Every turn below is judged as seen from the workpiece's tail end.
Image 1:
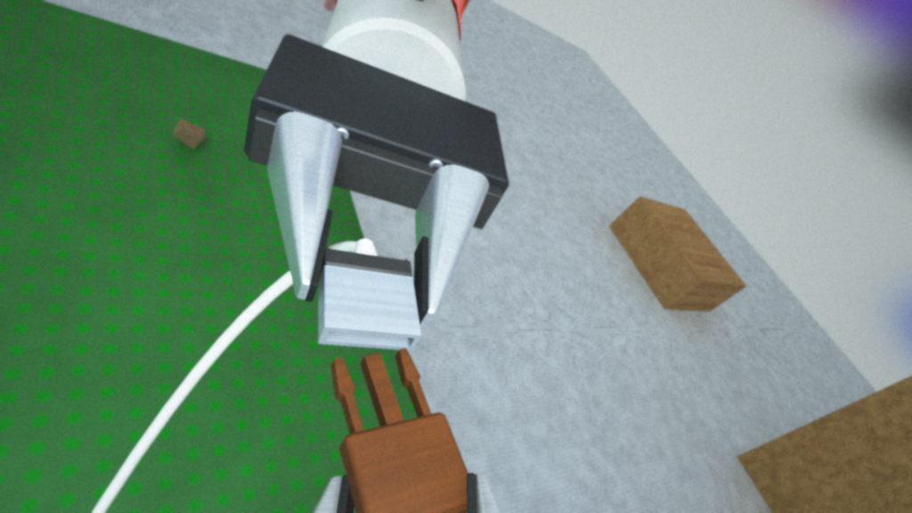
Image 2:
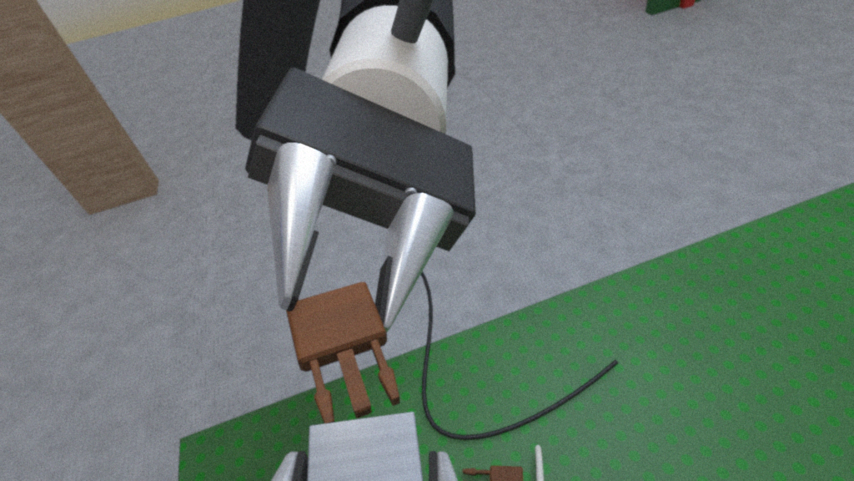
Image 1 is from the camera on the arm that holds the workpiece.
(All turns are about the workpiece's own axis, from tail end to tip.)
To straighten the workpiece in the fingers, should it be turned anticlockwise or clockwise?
anticlockwise
